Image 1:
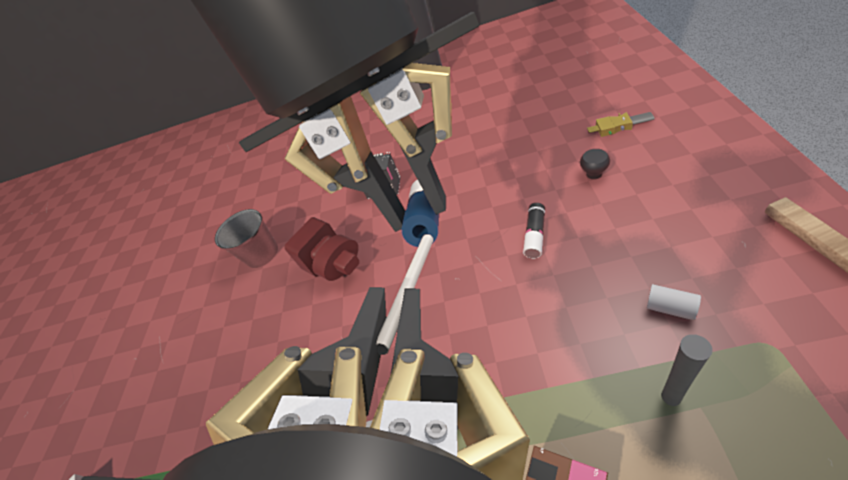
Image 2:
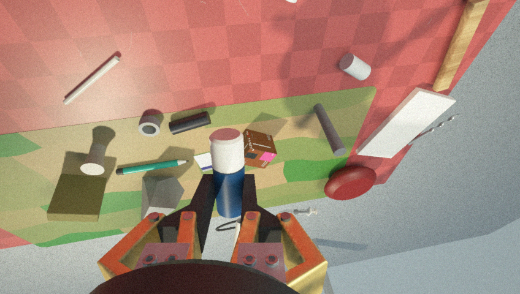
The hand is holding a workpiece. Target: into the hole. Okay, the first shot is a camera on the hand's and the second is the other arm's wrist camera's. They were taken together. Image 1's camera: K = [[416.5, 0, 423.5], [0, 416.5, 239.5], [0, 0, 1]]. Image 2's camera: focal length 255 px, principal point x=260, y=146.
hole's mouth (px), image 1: x=419, y=231
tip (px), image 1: x=427, y=239
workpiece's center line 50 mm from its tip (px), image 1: x=399, y=307
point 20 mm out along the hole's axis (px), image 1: x=416, y=252
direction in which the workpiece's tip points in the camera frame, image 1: [0.21, -0.48, 0.85]
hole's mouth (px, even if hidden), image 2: x=231, y=207
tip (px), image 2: x=240, y=220
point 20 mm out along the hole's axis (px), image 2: x=233, y=230
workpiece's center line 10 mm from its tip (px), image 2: x=238, y=232
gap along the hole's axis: 11 mm
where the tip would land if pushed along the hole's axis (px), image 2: x=239, y=207
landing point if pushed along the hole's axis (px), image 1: x=429, y=228
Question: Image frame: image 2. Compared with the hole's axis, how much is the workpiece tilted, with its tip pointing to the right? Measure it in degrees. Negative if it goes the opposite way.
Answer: +9
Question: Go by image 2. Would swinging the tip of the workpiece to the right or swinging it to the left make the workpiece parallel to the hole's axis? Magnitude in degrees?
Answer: left, 9 deg
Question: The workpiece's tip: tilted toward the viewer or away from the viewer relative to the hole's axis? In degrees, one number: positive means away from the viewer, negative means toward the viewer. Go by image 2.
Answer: +2
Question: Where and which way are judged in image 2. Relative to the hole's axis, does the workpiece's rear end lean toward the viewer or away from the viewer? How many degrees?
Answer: toward, 2 deg
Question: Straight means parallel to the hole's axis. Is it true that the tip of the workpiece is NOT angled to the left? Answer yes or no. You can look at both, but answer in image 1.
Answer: yes
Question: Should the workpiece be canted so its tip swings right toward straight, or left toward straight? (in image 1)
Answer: Left
